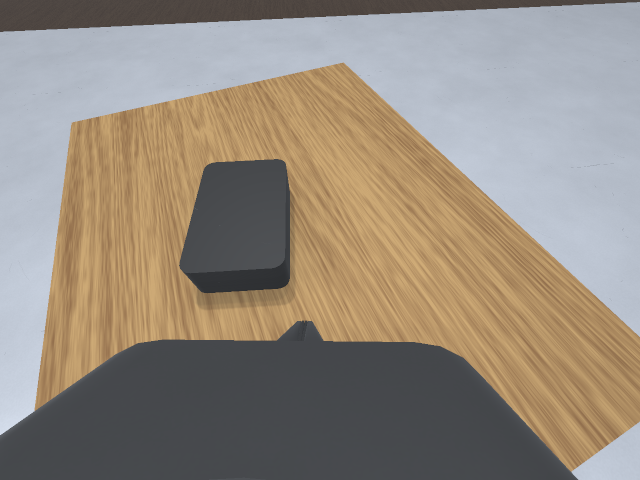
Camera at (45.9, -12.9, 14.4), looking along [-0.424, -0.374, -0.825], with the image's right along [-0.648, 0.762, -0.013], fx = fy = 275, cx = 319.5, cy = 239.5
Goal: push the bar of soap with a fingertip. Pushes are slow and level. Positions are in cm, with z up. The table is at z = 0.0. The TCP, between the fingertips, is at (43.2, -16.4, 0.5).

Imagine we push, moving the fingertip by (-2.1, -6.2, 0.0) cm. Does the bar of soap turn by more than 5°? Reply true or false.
false
